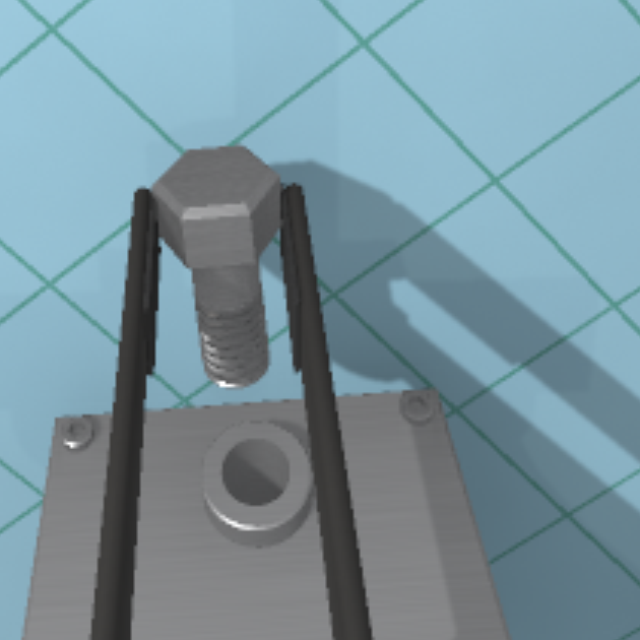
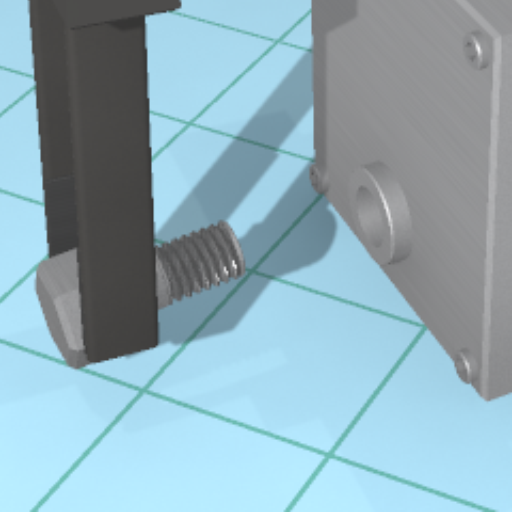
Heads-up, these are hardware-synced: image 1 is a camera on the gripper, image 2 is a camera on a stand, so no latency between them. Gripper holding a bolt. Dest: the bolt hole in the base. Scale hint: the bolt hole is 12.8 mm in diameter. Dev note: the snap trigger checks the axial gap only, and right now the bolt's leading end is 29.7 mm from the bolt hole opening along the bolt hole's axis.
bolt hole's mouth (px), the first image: (255, 471)
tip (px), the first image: (236, 363)
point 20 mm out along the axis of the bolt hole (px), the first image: (248, 387)
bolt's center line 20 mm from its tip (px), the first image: (224, 261)
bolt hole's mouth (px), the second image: (369, 216)
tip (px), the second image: (233, 247)
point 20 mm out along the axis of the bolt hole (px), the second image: (277, 244)
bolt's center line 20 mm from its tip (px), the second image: (135, 285)
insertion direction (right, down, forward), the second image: [0.85, -0.22, 0.47]
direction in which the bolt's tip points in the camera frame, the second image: [0.85, -0.31, 0.44]
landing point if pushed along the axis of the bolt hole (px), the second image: (373, 206)
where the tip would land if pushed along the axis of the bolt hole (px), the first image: (249, 491)
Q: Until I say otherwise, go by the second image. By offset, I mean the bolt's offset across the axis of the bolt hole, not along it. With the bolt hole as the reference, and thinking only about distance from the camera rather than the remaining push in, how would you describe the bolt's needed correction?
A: Further from the camera
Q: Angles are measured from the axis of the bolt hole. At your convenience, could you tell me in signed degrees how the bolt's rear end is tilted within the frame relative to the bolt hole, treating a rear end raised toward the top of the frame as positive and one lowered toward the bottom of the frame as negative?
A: -5°
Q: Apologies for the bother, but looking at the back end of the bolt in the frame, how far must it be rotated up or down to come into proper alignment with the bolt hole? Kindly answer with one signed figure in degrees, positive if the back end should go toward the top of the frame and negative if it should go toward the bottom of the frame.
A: +5°
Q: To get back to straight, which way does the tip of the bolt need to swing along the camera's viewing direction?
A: Away from the camera
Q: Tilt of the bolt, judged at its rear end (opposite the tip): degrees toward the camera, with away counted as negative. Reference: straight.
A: -2°
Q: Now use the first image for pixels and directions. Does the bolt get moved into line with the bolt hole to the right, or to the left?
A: right
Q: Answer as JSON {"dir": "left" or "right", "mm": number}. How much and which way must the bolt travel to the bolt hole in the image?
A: {"dir": "right", "mm": 1.6}
